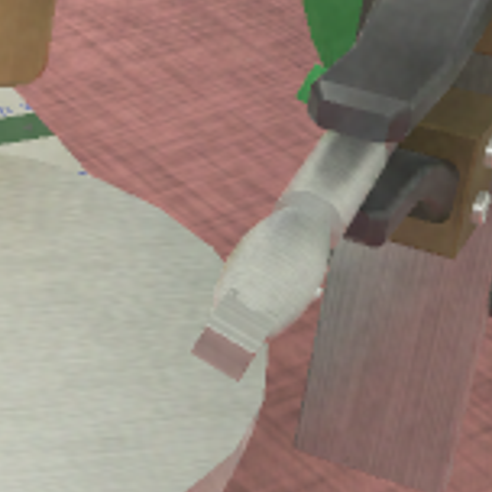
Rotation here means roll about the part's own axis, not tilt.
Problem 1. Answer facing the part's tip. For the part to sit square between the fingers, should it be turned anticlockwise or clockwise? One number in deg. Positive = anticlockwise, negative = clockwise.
18
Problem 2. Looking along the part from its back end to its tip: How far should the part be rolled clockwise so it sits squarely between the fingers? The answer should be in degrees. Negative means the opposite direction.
18
